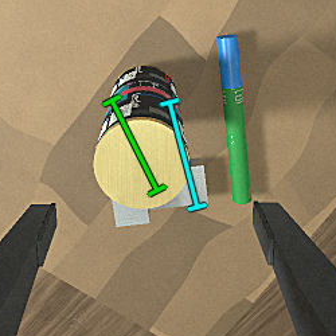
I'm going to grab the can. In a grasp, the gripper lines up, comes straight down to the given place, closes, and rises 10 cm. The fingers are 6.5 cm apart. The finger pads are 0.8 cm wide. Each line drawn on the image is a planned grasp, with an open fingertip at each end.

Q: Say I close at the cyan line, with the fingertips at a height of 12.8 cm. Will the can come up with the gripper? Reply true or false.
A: false
